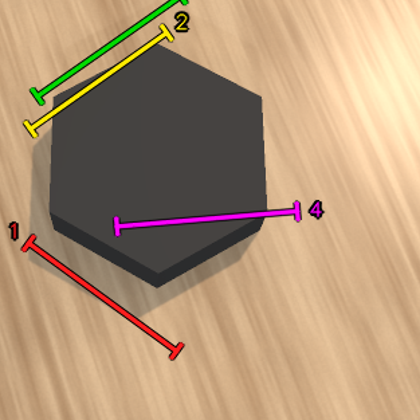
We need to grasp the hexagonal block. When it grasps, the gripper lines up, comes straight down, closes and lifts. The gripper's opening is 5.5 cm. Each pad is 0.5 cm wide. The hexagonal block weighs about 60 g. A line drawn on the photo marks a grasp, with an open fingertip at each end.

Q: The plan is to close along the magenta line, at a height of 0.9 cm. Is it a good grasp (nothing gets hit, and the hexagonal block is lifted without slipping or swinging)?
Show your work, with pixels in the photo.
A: Open fingertips: (116, 226) and (297, 211)
Way in: a finger hits the hexagonal block at (116, 224).
Answer: No.
